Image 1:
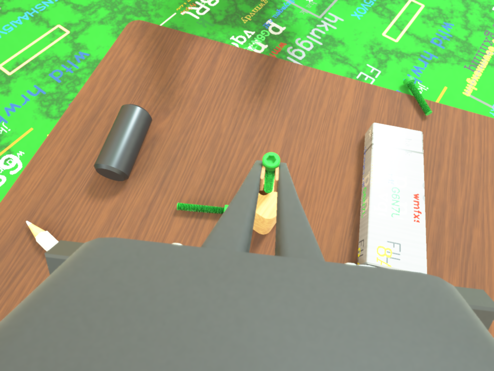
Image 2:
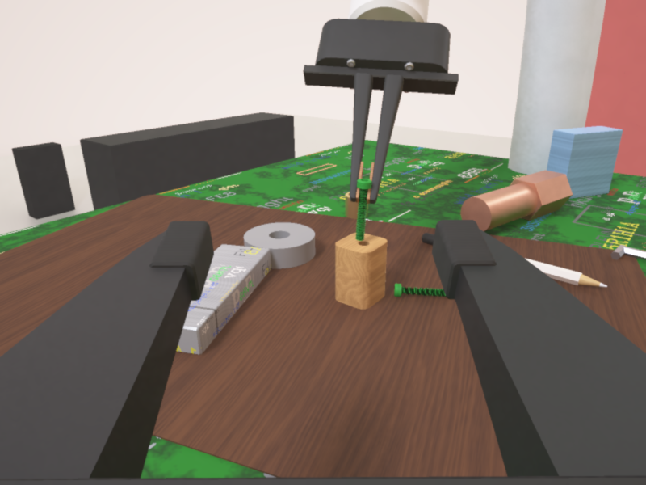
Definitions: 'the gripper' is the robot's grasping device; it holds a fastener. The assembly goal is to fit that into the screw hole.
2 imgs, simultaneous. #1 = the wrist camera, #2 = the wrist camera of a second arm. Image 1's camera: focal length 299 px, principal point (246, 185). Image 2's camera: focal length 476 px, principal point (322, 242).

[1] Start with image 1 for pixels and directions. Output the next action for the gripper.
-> Tilt the fastener's tail end 3 deg to the right, pivoting on its bottom. Move the fastener 2.4 mm to the left. Then guide it straight in.
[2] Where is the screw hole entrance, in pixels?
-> (263, 189)
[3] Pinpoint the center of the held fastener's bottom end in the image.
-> (268, 189)
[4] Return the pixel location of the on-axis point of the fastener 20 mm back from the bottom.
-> (269, 173)
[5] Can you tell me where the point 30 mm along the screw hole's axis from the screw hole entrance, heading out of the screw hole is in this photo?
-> (269, 164)
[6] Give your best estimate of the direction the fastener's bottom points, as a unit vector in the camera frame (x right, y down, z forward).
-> [0.03, 0.39, 0.92]
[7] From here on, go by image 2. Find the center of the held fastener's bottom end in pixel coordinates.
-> (359, 239)
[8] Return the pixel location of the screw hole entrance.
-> (363, 243)
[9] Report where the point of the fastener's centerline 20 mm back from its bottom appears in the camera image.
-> (362, 205)
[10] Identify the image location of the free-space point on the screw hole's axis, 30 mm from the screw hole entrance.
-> (365, 191)
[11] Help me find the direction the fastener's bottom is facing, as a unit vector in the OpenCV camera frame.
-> [-0.05, 0.92, 0.39]
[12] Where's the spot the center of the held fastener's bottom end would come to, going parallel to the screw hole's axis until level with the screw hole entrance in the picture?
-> (359, 243)
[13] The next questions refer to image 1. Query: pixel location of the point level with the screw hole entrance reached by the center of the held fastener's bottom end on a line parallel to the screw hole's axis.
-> (267, 190)
